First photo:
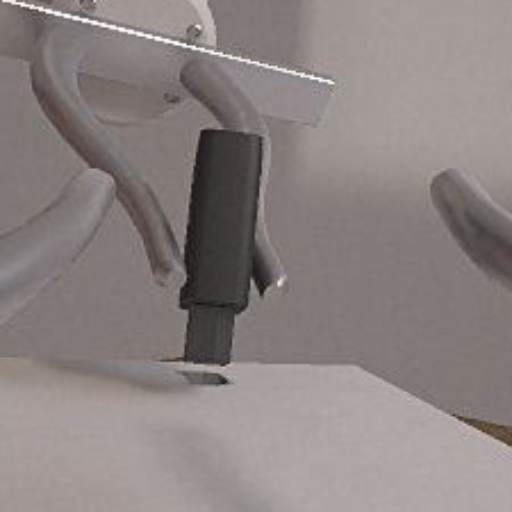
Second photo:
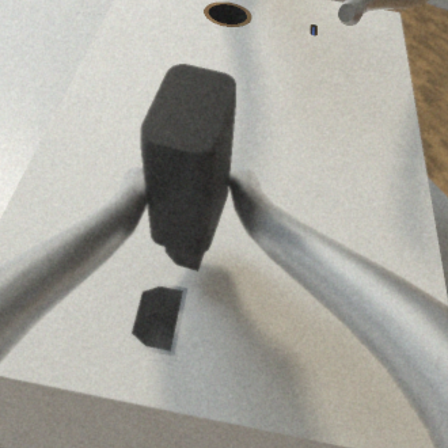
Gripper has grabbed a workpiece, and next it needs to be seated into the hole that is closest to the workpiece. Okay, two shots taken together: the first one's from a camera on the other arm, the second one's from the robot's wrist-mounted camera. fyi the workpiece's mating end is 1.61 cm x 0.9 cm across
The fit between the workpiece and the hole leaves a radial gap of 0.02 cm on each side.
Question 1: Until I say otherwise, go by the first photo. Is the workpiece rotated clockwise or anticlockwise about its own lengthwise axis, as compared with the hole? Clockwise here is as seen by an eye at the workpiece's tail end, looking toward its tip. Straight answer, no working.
clockwise

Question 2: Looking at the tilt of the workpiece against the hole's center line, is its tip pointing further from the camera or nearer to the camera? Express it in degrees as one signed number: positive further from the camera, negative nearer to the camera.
-12

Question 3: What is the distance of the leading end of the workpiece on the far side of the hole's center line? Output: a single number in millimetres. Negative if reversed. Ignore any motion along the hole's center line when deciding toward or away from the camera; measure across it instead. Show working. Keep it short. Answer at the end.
The first photo: tip at [206, 363], hole at [205, 378]
The second photo: tip at [190, 238], hole at [157, 315]
Let g be the gap along the axis, d the offset away from the first photo's camera, and s the offset to the right in the first photo
s ≈ 0.0 mm
In the first photo it looks 3.1 mm out along the axis: 0.98 g + 0.18 d = 3.1
In the second photo it looks 19.3 mm out along the axis: 0.55 g - 0.8 d + 0.24 s = 19.3
Solving: g = 6.7 mm, d = -19.5 mm
=> -19.5

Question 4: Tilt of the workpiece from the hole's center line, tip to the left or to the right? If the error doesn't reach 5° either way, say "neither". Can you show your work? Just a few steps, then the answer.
Tip at [206, 363]
30 mm back along its center line: [220, 222]
If it were straight, that would be at [215, 219]
The difference has a component of 5.3 px to the right
At about 4.72 px/mm, that's 5.3 / 4.72 = 1.1 mm
Its tail end leans asin(1.1 / 30) = 2° that way, so its tip points to the left
=> neither

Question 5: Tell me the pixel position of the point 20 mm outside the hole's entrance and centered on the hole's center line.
[210, 291]

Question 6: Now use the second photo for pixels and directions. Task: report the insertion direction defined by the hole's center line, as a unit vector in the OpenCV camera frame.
[-0.11, 0.70, 0.71]

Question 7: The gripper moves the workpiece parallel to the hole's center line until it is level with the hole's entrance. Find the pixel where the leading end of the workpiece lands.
[187, 255]

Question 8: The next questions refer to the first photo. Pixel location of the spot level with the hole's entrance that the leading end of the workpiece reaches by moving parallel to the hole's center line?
[203, 395]

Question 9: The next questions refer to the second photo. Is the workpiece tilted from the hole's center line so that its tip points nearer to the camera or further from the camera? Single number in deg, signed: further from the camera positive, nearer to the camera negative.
11

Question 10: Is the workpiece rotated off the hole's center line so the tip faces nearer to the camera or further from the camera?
further

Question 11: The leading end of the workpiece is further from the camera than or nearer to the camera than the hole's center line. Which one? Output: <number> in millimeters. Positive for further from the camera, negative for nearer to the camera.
18.8
